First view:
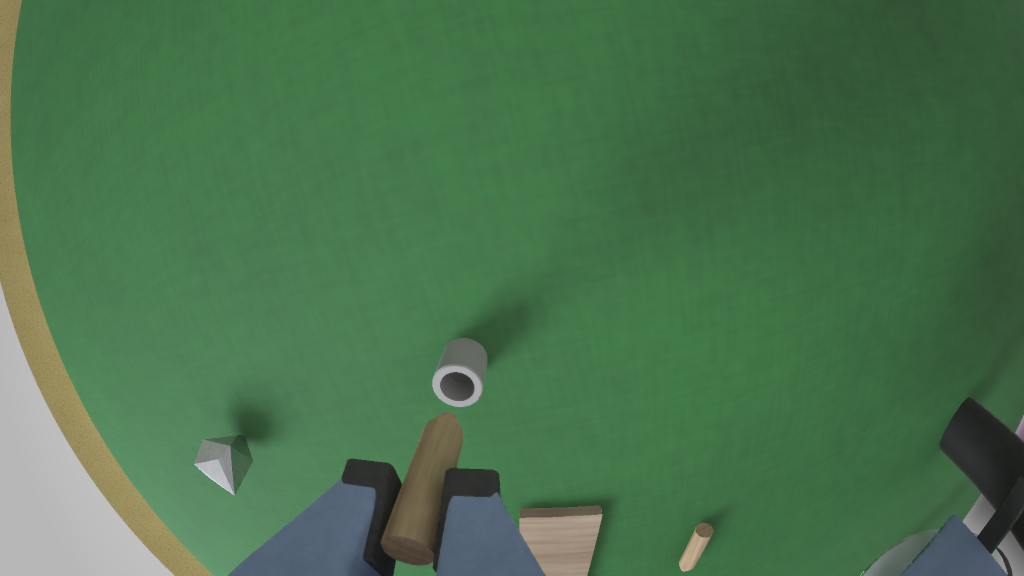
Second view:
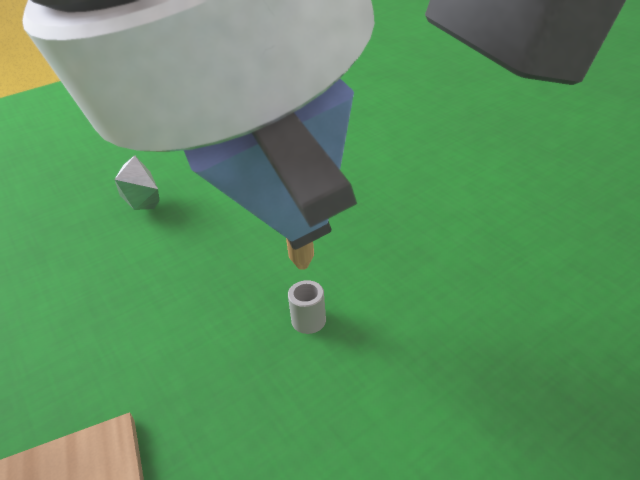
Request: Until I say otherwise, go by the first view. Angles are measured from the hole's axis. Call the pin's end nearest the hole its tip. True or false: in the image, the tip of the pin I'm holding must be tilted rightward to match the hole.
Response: False
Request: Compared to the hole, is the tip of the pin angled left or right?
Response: Right.
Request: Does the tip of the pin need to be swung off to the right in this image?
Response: No.
